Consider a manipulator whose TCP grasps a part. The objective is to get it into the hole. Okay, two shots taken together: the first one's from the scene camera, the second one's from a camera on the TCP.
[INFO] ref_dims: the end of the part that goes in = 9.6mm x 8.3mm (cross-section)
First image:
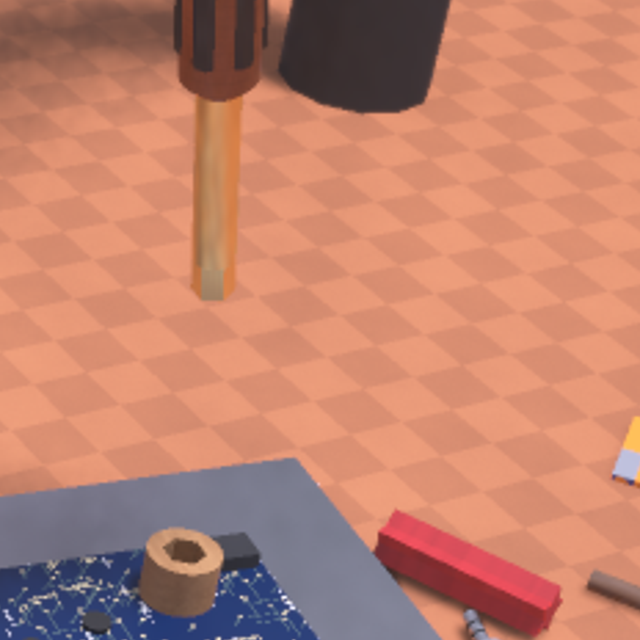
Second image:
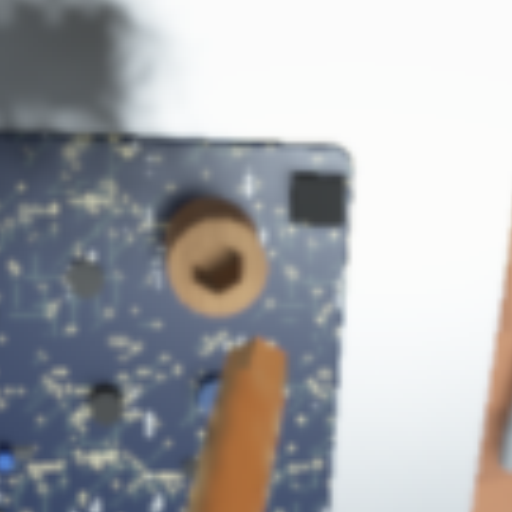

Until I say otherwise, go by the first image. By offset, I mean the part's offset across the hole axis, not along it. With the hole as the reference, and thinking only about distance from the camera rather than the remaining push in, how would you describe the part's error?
Further from the camera than the target

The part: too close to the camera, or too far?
Too far

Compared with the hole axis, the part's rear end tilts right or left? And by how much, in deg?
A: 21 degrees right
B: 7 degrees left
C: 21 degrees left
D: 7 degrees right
B

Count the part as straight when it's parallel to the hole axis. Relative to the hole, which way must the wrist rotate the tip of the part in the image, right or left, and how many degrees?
Left, 7 degrees

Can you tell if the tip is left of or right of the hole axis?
left

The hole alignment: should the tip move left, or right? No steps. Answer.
right

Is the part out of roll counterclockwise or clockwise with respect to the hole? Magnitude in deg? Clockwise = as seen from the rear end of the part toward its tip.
counterclockwise, 3 degrees

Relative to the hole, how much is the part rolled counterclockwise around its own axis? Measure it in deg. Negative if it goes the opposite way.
3

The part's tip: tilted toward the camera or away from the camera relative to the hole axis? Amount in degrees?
away, 12 degrees

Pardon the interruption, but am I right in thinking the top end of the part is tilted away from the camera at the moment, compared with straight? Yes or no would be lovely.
No

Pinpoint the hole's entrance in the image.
(184, 551)

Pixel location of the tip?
(212, 290)

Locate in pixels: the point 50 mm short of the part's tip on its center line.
(218, 108)

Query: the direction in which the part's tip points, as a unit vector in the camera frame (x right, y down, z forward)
[0.10, 0.68, 0.73]

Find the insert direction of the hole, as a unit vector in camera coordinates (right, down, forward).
[-0.07, 0.80, 0.60]

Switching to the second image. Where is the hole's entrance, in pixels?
(218, 268)

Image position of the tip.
(257, 364)

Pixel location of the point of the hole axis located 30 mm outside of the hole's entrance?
(234, 333)

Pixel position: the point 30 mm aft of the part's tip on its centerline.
(232, 479)

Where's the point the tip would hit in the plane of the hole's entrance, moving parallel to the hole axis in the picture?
(217, 214)

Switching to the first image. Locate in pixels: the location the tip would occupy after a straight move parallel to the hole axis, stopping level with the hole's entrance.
(166, 526)
